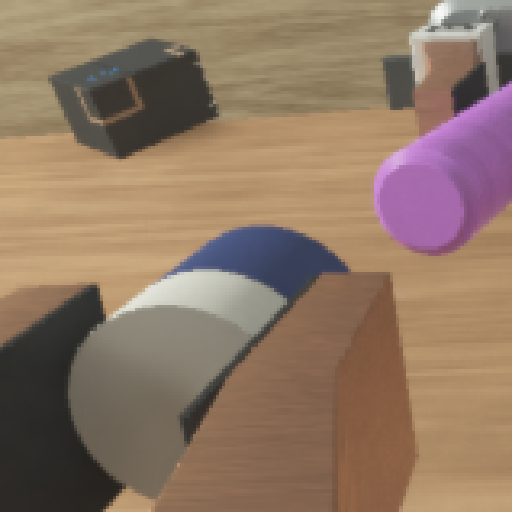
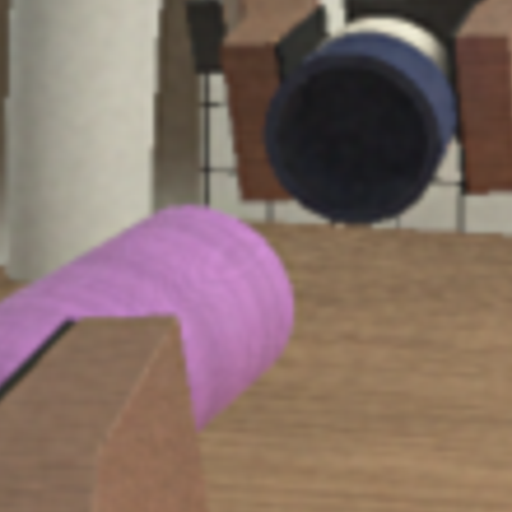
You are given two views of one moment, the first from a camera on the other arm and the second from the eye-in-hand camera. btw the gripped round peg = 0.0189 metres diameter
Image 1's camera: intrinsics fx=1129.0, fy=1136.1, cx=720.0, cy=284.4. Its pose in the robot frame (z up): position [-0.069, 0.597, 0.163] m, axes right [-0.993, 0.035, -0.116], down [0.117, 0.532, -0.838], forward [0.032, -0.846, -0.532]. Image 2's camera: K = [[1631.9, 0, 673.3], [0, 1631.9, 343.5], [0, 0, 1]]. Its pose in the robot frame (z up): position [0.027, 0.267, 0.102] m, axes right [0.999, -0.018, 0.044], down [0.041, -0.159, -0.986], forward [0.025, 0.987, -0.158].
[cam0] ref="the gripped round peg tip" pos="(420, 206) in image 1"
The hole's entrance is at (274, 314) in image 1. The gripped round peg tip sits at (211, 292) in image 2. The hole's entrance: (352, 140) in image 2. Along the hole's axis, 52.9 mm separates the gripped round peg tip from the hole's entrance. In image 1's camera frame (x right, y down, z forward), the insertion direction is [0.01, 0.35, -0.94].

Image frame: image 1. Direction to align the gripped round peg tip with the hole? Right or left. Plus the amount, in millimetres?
left, 5 mm
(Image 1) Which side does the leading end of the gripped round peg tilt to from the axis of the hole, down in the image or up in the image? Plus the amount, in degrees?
down, 1°
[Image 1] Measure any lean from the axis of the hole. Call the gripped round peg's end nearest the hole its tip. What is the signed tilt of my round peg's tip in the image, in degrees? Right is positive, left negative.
-10°
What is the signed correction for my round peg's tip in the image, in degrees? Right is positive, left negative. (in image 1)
10°
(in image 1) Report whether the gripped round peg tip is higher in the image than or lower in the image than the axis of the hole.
lower
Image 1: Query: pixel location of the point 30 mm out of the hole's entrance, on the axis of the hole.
(347, 237)
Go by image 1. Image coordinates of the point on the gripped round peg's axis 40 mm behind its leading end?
(503, 145)
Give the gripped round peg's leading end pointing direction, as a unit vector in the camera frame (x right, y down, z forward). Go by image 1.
[-0.17, 0.37, -0.92]
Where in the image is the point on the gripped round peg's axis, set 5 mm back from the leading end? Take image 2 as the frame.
(188, 308)
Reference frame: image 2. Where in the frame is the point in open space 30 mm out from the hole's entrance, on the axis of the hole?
(305, 204)
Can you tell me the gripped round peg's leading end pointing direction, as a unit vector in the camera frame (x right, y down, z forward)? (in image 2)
[0.17, -0.34, 0.92]
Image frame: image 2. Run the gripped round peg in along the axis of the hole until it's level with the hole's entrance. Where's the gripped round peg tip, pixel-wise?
(315, 159)
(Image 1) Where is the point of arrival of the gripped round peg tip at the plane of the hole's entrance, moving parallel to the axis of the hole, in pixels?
(318, 330)
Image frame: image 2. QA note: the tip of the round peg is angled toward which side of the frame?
Right
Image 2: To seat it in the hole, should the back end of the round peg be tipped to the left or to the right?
right
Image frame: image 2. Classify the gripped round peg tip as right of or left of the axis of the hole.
left
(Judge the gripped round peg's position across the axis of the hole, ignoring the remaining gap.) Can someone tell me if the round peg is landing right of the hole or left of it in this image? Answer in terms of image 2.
It's landing left of it.
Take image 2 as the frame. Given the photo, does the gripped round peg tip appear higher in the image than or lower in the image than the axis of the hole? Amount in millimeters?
lower, 2 mm
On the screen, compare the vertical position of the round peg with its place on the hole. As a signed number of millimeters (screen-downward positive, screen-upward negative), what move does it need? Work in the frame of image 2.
-2 mm
